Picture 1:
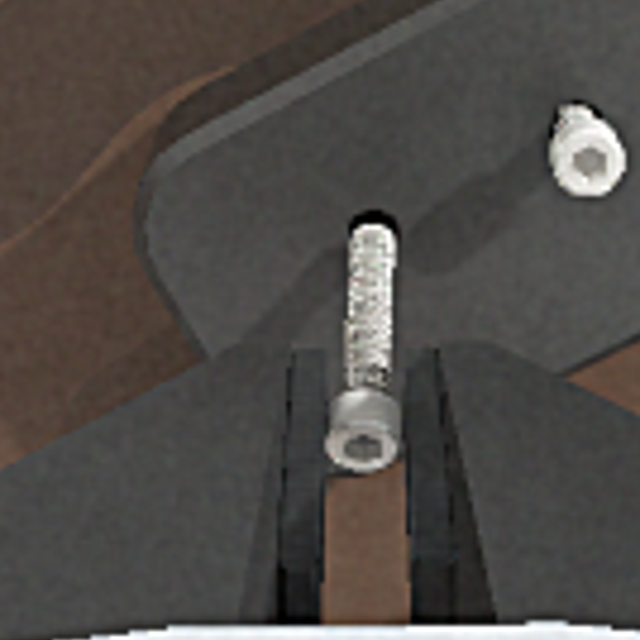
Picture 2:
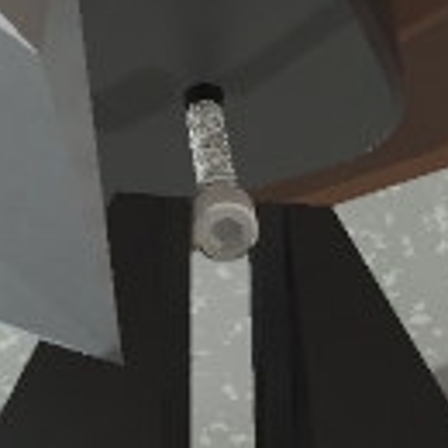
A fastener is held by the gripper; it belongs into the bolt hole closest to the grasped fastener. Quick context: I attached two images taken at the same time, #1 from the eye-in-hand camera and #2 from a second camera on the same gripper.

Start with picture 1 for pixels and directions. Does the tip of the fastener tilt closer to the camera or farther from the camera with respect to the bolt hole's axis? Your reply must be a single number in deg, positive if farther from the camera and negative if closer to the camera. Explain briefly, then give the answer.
Tip at (373, 239)
20 mm back along its center line: (363, 448)
If it were straight, that would be at (375, 353)
The difference has a component of 103.1 px farther from the camera
At about 14.73 px/mm, that's 103.1 / 14.73 = 7.0 mm
Its tail end leans asin(7.0 / 20) = 20° that way, so its tip points closer to the camera
=> -20

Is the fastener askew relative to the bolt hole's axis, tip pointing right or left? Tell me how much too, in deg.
3° right

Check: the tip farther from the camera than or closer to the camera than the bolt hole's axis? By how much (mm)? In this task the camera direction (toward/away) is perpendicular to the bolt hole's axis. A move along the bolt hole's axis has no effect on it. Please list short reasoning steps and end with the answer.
Picture 1: tip at (373, 239), bolt hole at (373, 234)
Picture 2: tip at (204, 115), bolt hole at (204, 100)
Let g be the gap along the axis, d the offset away from picture 1's camera, and s the offset to the right in picture 1
s ≈ 0.0 mm
In picture 1 it looks 0.4 mm out along the axis: 0.34 g + 0.94 d = 0.4
In picture 2 it looks 1.2 mm out along the axis: 0.7 g - 0.72 d - 0.06 s = 1.2
Solving: g = 1.6 mm, d = -0.1 mm
=> 0.1 mm closer

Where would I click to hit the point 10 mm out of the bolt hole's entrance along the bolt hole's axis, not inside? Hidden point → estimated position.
(374, 286)

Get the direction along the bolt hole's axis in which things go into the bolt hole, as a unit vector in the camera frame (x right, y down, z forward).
[0.00, -0.28, 0.96]

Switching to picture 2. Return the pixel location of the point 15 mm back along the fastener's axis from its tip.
(220, 200)

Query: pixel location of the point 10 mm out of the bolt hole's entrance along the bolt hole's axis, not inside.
(204, 191)

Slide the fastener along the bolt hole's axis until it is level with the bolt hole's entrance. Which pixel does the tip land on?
(204, 102)

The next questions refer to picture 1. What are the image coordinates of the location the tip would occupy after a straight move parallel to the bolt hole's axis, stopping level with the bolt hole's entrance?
(372, 231)
